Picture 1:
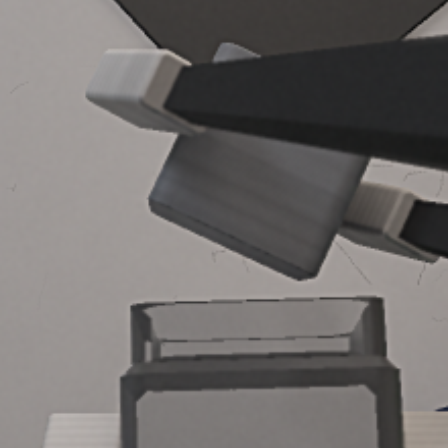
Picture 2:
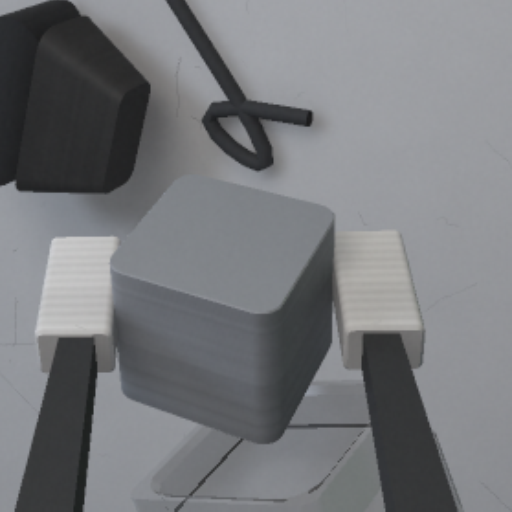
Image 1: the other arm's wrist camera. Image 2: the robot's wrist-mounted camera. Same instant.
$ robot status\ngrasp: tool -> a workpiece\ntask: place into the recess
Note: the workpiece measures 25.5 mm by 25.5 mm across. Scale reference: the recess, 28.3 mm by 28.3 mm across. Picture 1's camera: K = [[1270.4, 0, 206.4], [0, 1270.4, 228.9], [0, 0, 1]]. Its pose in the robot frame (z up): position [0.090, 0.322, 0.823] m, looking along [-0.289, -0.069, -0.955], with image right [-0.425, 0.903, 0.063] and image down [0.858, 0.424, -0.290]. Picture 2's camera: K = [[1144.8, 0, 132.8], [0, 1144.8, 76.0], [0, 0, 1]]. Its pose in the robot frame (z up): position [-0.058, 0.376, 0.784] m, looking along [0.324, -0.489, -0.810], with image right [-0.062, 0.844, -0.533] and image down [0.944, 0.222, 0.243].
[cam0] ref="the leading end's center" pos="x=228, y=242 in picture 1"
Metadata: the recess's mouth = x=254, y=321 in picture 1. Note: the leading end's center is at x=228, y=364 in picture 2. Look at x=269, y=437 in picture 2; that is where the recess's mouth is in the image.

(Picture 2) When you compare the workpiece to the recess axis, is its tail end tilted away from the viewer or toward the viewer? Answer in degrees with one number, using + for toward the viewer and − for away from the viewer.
24
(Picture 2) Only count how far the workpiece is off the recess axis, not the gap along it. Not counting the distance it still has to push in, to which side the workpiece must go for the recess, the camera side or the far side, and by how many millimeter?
To the camera side, 3.0 mm.
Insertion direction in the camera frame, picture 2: [0.35, 0.93, 0.11]
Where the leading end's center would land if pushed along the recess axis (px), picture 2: x=254, y=433
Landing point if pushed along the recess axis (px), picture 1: x=230, y=323
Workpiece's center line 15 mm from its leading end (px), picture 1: x=271, y=149
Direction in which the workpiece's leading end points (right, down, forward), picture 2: [0.06, 0.87, 0.49]
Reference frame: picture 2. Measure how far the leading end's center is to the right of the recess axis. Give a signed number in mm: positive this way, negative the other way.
-1.9
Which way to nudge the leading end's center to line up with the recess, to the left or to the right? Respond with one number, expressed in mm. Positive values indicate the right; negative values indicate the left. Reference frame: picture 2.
1.9
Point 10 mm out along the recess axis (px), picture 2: x=246, y=377
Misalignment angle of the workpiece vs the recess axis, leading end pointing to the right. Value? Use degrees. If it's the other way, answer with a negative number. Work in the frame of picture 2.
-14
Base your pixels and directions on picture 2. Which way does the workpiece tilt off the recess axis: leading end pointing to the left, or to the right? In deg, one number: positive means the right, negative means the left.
-14
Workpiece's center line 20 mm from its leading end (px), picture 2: x=224, y=259
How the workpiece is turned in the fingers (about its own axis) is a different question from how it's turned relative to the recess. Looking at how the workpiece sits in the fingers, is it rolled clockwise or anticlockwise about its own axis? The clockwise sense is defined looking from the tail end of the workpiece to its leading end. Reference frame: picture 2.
Clockwise
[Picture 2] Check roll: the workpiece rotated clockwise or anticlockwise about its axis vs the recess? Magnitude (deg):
Anticlockwise, 5 deg
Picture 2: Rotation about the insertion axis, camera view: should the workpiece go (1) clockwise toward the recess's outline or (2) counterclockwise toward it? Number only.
1
